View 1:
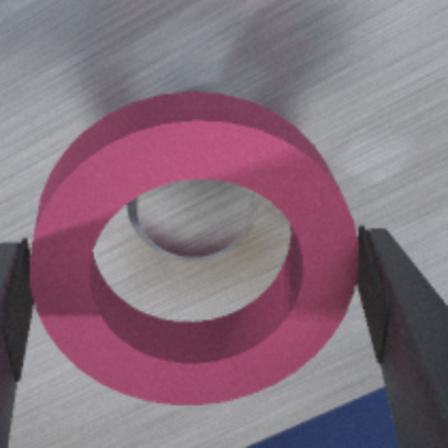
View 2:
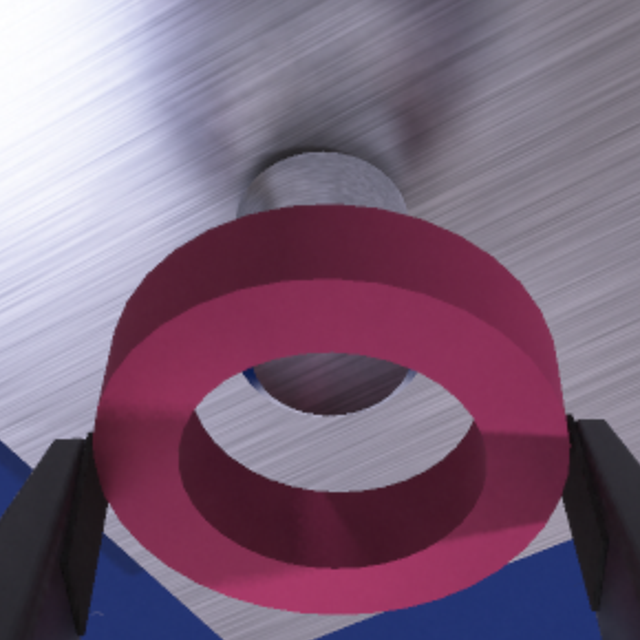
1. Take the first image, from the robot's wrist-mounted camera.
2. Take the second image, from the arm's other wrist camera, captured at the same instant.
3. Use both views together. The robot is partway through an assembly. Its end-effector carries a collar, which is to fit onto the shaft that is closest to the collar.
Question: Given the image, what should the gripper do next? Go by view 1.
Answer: Tilt the collar's back end 4° left, pivoting on its leading end. Then guide it straight on.
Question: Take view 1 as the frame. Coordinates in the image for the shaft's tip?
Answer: (192, 209)
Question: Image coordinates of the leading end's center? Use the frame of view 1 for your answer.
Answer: (192, 239)
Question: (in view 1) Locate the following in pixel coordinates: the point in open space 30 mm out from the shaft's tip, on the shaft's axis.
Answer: (192, 301)
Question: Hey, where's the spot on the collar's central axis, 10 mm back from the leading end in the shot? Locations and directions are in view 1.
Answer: (197, 268)
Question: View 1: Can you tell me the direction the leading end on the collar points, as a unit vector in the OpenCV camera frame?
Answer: [-0.13, -0.53, 0.84]
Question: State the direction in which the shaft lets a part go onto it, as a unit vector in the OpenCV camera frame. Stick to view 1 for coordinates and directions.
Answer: [-0.06, -0.54, 0.84]
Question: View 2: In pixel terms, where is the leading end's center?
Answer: (336, 392)
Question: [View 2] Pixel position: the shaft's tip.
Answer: (332, 357)
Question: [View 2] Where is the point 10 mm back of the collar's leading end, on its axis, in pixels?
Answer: (334, 453)
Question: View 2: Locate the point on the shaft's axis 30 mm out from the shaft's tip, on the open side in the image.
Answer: (346, 543)
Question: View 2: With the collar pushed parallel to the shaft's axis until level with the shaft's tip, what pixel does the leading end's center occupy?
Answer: (332, 347)
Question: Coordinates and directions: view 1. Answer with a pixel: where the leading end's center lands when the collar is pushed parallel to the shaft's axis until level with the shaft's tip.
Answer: (192, 216)
